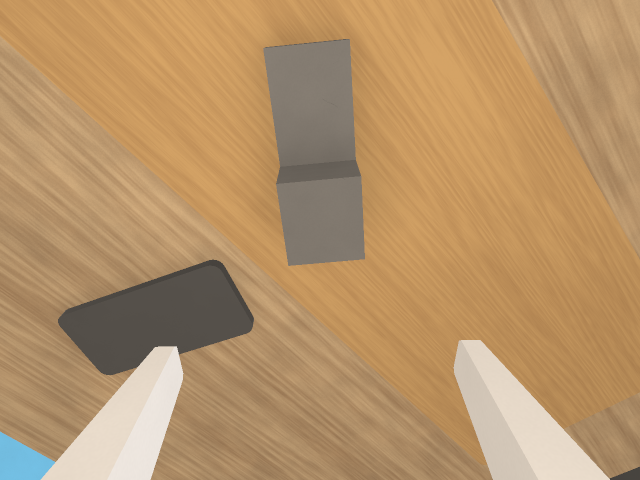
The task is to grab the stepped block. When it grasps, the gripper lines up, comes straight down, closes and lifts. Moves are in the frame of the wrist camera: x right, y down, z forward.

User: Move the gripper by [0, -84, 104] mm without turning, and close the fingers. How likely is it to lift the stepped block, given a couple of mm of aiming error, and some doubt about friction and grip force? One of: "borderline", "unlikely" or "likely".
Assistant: borderline

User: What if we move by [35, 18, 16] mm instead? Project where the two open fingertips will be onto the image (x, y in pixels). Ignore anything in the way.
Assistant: [295, 399] and [539, 393]

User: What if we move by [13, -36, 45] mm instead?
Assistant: [248, 242] and [450, 238]

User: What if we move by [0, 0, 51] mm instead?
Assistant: [221, 324] and [416, 320]

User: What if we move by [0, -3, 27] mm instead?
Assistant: [206, 330] and [432, 325]
